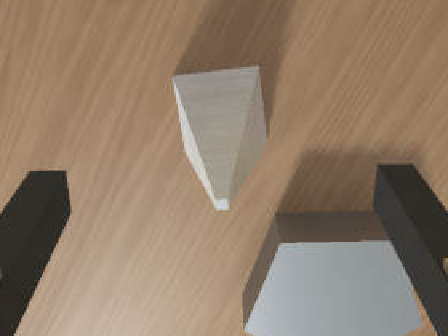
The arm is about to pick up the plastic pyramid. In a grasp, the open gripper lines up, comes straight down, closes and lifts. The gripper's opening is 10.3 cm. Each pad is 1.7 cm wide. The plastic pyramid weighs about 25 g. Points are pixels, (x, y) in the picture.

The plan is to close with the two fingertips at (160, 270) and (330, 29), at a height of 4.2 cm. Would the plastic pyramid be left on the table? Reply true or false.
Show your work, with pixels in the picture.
Way in: clear.
The fingers overlap it by 2.0 cm from their tips.
Width at the pads: 1.7 cm
Once gripped, the pads press on it about 20° from head-on.
Weight: about 25 g
Center of mass: (221, 129), 0.1 cm horizontally from the middle of where it's gripped
The pads can hold that.
Answer: false
